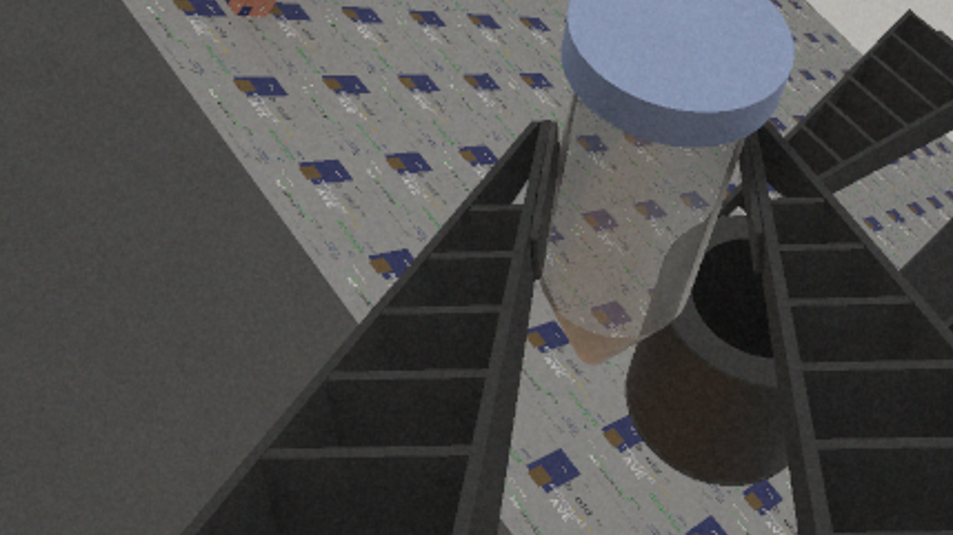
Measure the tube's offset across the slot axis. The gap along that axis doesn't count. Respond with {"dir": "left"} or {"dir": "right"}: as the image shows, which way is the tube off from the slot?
{"dir": "left"}
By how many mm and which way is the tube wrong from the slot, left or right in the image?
28.9 mm left
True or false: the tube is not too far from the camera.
True
